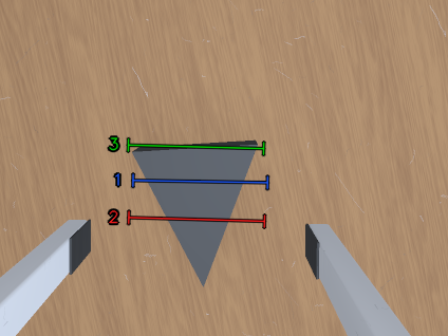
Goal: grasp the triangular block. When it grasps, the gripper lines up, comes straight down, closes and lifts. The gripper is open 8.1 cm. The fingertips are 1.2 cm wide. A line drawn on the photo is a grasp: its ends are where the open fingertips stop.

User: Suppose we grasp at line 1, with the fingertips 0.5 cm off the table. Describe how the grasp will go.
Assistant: It's held firmly, and lifts cleanly.
